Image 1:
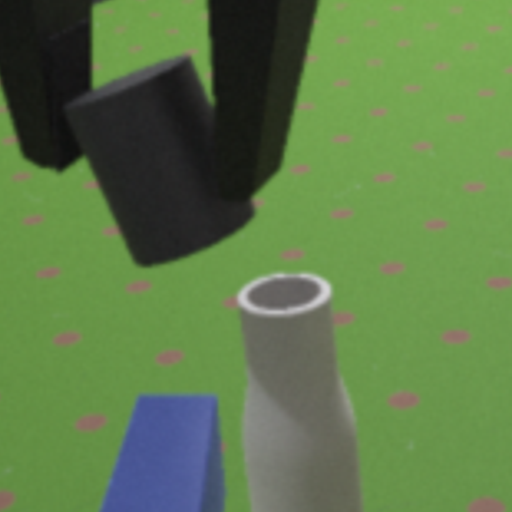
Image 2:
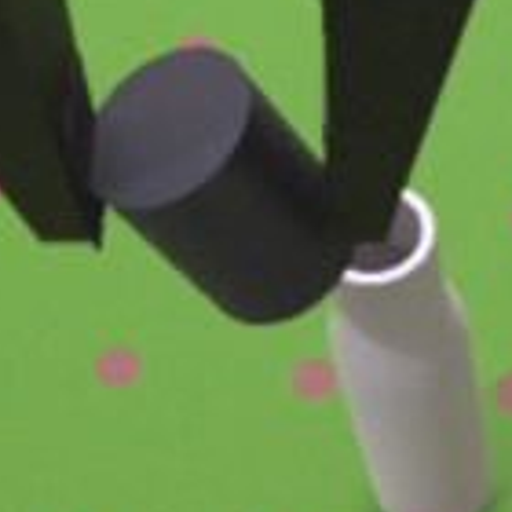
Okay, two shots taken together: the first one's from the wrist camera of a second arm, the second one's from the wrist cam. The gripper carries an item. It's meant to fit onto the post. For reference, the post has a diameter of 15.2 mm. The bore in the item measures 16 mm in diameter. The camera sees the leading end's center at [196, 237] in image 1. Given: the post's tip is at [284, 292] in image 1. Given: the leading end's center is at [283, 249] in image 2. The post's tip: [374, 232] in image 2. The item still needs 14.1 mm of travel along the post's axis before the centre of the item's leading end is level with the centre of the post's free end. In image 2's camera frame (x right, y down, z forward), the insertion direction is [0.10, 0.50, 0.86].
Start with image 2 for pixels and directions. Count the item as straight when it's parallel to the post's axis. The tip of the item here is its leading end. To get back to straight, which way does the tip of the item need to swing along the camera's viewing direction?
Away from the camera
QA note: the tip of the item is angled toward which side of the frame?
Right
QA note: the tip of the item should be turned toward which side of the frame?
Left
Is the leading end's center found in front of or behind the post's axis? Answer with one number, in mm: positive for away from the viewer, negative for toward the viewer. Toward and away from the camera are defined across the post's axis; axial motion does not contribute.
-8.3
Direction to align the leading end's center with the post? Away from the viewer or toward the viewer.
away
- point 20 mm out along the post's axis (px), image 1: [271, 178]
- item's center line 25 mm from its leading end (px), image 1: [129, 86]
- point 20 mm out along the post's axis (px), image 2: [351, 139]
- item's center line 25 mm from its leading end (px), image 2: [169, 130]
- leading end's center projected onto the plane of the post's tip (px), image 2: [303, 310]
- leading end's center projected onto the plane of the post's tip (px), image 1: [207, 319]
